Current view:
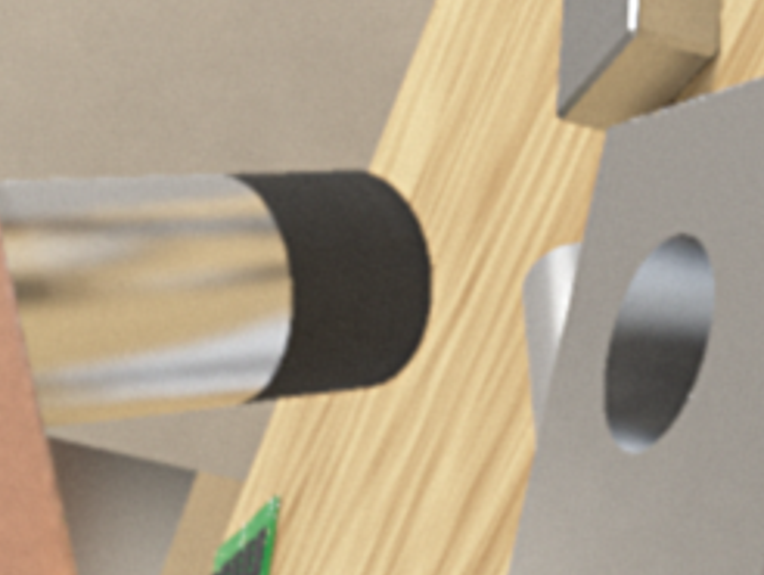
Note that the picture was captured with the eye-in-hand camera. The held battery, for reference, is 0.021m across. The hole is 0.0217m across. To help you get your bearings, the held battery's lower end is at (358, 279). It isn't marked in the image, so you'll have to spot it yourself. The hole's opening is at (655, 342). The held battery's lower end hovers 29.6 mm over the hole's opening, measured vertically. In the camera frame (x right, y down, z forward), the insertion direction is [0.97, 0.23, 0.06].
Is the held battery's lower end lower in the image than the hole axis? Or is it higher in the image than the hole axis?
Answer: lower
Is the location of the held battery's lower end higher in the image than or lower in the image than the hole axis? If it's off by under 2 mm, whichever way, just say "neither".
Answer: neither
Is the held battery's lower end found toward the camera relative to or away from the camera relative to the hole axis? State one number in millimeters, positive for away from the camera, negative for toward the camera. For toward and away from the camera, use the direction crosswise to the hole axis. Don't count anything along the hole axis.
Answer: 0.2
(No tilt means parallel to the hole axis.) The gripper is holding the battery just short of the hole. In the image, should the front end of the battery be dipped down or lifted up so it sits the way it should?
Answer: down
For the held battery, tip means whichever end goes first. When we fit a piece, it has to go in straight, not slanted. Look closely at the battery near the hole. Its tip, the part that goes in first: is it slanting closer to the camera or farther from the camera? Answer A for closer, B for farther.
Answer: B
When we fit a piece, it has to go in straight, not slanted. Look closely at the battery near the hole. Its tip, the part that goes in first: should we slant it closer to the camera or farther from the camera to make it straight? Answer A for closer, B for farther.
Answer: A
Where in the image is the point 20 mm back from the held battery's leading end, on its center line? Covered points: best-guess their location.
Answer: (188, 292)
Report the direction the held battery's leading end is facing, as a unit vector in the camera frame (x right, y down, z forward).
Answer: [0.86, -0.07, 0.50]
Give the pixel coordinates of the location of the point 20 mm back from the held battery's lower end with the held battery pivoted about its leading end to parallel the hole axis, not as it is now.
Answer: (155, 230)
